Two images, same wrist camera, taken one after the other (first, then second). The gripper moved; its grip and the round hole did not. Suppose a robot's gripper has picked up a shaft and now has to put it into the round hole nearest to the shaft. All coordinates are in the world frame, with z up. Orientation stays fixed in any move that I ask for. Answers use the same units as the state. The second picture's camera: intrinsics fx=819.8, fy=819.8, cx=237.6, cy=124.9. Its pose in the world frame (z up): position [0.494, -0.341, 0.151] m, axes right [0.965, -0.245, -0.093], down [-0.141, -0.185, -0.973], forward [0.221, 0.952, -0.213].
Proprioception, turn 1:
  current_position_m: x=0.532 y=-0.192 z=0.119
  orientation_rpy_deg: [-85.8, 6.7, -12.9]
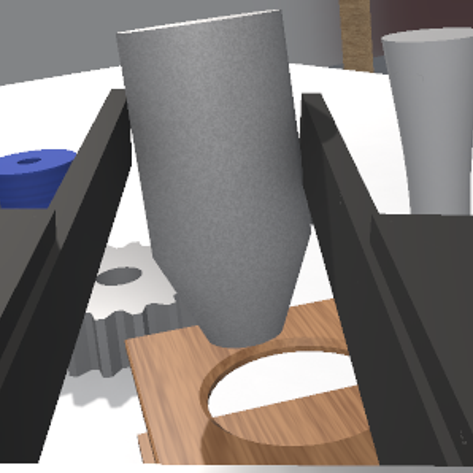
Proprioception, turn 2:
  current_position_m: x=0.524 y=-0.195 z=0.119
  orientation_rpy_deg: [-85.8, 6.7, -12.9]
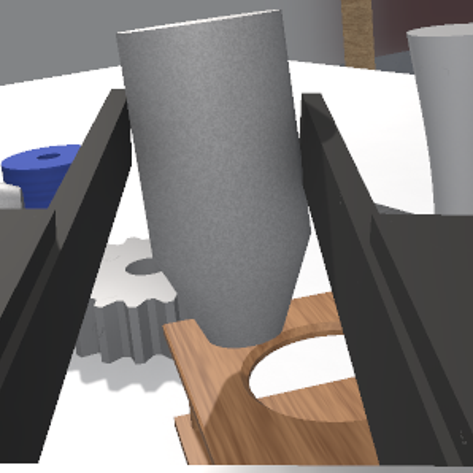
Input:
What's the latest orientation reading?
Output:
[-85.8, 6.7, -12.9]
